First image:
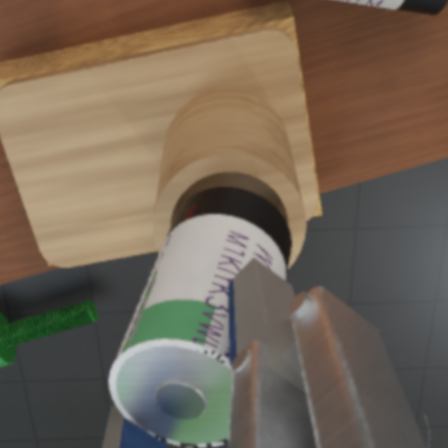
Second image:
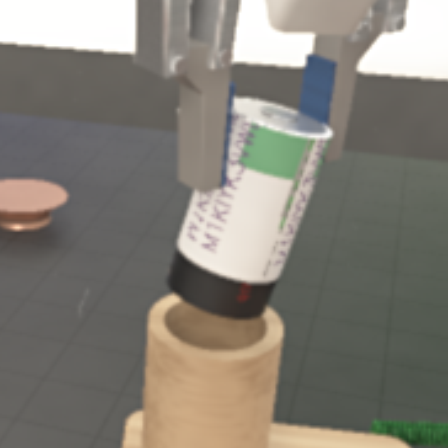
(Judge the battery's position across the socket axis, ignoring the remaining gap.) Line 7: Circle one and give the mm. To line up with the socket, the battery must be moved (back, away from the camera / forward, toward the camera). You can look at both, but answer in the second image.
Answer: Back, away from the camera, 2.0 mm

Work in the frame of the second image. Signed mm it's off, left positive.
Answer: 0.8 mm

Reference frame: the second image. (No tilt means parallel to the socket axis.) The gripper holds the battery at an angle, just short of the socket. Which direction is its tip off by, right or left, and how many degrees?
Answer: Left, 12.7 degrees

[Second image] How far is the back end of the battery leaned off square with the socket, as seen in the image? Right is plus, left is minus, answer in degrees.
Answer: 12.7°

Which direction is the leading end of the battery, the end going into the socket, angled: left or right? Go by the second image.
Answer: left

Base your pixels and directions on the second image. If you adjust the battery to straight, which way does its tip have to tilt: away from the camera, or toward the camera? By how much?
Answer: Away from the camera, 7.3 degrees

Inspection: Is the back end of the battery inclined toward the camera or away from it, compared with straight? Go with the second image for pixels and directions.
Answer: The back end is inclined 7.3° away from the camera.

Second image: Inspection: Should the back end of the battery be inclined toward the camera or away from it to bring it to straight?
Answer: The back end should be inclined 7.3° toward the camera.
